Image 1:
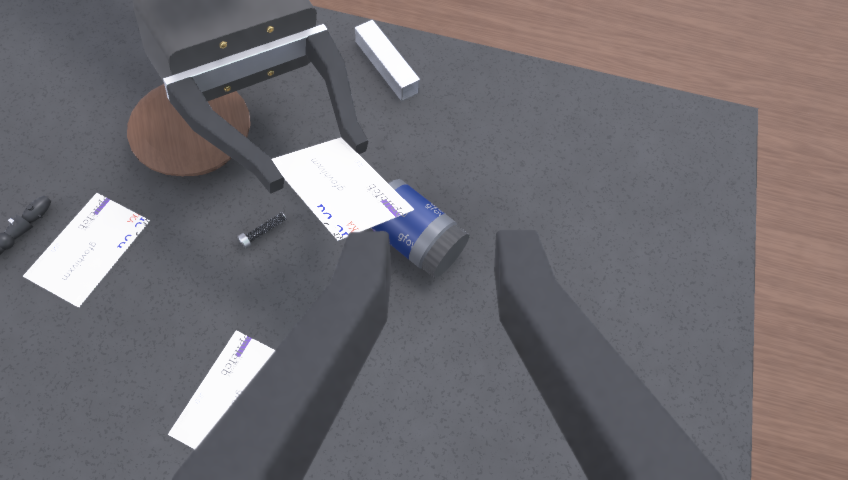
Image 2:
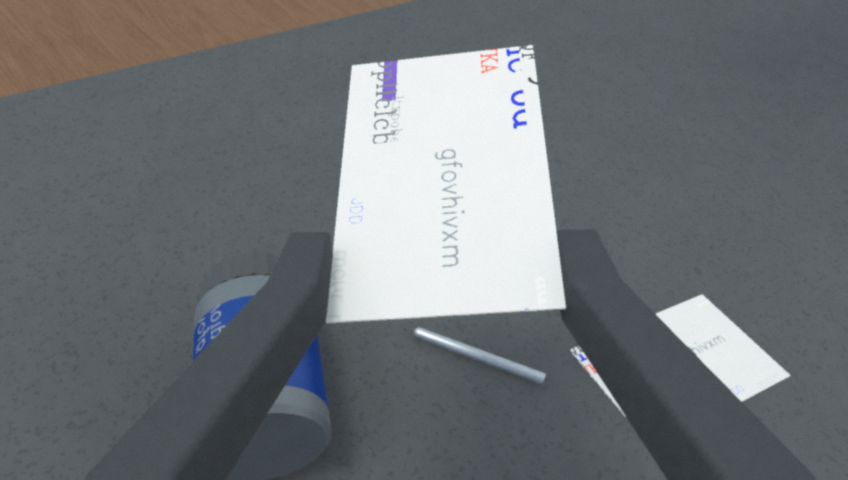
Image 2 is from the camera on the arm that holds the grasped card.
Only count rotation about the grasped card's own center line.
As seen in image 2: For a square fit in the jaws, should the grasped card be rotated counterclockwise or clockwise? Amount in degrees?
7° clockwise
